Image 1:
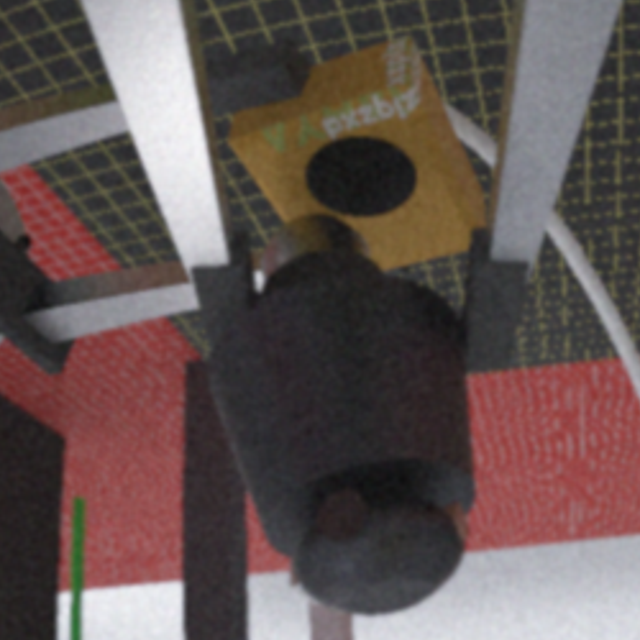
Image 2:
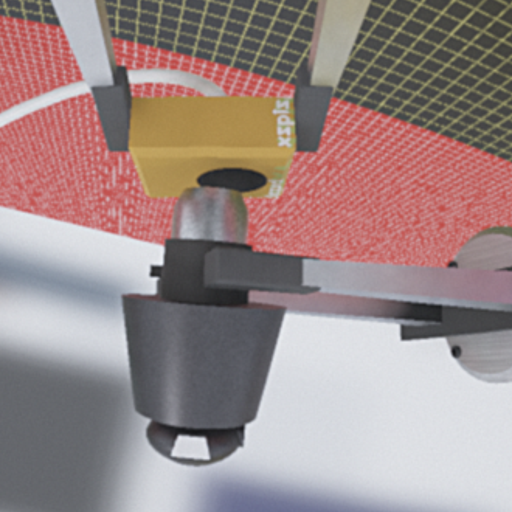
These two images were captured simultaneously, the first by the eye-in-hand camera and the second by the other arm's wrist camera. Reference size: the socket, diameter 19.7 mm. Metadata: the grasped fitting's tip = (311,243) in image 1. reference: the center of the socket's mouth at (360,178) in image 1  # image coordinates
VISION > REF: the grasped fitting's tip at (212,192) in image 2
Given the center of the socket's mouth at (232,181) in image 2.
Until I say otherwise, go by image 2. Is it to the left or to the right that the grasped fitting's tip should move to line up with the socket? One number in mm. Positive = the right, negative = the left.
5.0
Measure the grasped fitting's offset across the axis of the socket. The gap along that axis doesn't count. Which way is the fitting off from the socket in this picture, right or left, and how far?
Left, 5.0 mm
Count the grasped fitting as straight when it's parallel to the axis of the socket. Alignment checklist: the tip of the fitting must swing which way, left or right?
left
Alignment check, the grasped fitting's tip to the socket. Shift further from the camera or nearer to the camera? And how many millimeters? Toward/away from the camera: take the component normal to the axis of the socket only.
11.4 mm further
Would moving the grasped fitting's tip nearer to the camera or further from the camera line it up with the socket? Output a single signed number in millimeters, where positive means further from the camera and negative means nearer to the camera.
11.4
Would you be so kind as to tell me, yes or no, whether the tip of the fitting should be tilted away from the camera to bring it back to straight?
Yes
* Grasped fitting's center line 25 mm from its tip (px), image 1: (335,351)
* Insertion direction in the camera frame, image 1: [0.02, -0.90, 0.44]
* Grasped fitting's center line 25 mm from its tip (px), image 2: (204,291)
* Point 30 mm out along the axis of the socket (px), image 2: (232,289)
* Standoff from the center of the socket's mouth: 7.4 mm
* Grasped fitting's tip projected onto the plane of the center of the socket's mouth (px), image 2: (213,164)
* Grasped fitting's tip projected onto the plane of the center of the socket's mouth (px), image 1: (314,214)
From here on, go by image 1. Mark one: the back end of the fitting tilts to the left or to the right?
right
